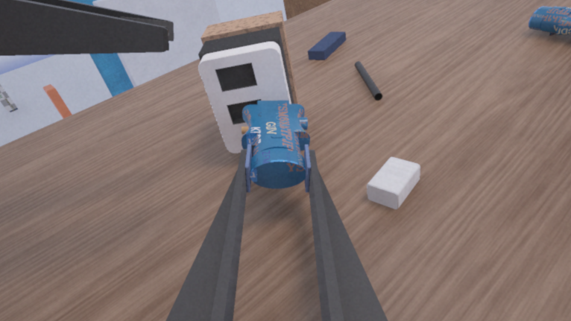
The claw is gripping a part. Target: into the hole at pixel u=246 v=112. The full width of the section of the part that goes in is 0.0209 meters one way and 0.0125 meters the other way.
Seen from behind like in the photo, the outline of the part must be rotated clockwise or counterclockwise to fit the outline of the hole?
counterclockwise
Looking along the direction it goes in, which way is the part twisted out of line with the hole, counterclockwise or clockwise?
It's twisted 12° clockwise out of line.
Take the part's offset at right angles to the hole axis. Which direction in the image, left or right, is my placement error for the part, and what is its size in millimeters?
Right, 17.6 mm
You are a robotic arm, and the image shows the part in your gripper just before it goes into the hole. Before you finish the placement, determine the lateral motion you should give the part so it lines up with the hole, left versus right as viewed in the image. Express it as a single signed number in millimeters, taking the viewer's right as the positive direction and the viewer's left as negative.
-17.6 mm
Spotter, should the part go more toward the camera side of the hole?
No
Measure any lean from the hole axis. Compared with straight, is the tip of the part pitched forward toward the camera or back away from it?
The tip is pitched forward toward the camera.
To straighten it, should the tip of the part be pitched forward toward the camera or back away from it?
The tip should be pitched back away from the camera.
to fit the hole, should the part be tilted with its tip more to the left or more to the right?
right
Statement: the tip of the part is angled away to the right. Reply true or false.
false
